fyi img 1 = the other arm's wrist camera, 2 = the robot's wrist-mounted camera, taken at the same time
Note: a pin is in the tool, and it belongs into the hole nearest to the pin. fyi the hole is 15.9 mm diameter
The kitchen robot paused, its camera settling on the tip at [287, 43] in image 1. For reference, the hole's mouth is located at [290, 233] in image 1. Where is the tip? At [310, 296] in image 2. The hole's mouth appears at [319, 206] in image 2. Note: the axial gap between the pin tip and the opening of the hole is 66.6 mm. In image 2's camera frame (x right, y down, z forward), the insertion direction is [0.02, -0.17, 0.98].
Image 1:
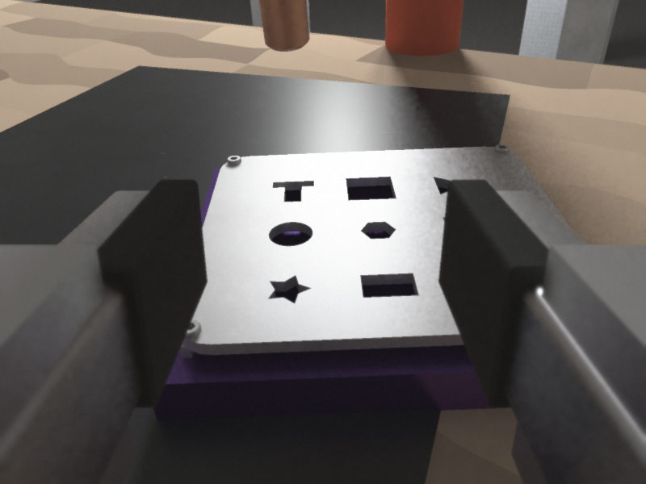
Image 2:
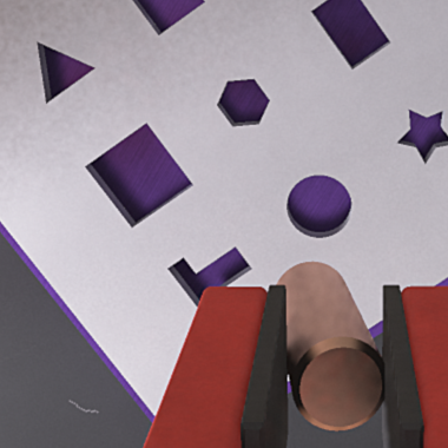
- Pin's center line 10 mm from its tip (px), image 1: [283, 7]
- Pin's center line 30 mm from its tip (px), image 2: [335, 369]
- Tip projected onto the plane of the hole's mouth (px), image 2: [319, 188]
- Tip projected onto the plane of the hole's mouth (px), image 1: [301, 237]
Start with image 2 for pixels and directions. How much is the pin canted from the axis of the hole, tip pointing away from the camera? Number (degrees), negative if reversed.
4
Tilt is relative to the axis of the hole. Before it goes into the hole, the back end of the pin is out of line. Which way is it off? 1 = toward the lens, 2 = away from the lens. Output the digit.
1
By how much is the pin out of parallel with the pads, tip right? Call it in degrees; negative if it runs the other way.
-8
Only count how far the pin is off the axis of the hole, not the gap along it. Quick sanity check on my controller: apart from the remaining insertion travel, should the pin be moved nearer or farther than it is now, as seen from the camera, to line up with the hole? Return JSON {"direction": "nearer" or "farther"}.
{"direction": "farther"}
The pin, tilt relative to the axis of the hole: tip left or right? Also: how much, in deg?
Left, 8 degrees
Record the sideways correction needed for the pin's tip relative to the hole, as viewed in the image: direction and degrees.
Right, 8°
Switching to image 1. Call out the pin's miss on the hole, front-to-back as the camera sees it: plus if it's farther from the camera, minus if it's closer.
-3 mm
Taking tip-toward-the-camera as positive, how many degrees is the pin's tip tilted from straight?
-9 degrees
